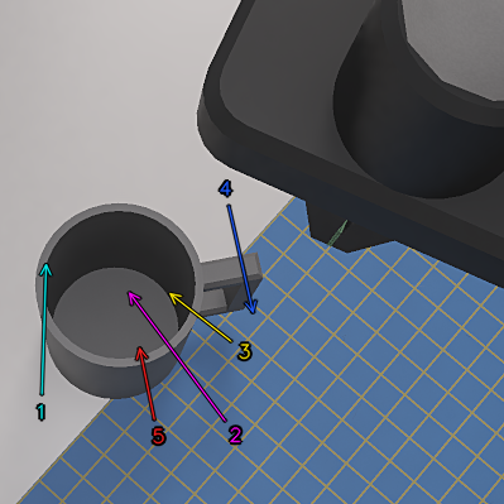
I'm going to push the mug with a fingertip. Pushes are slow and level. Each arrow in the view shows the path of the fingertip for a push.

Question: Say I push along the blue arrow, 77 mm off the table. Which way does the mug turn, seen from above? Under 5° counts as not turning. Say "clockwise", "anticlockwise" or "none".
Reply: clockwise
